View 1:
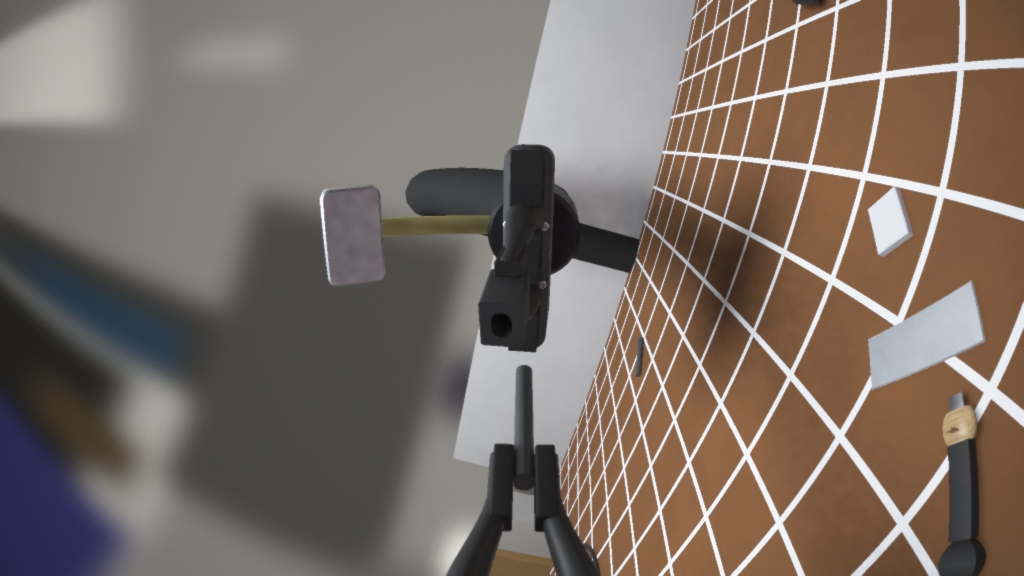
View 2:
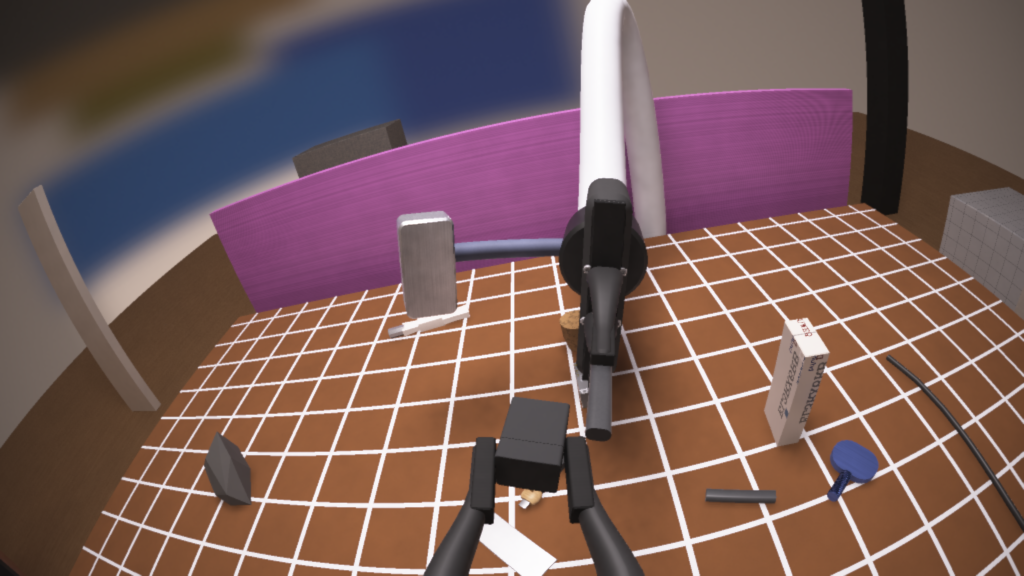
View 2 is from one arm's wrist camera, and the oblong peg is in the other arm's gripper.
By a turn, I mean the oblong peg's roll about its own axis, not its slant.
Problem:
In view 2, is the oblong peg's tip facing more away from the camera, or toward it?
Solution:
toward
